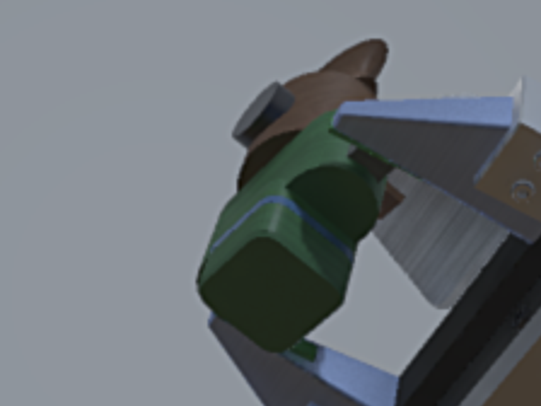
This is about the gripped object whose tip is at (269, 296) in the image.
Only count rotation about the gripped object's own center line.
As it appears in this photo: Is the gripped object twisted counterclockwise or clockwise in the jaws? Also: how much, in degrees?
clockwise, 13°

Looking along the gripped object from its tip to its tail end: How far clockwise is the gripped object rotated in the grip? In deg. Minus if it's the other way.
13

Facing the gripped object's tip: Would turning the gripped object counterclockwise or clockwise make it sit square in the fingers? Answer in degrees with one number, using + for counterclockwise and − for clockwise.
13

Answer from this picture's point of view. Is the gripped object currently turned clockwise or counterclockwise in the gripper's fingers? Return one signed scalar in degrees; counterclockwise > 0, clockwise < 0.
-13
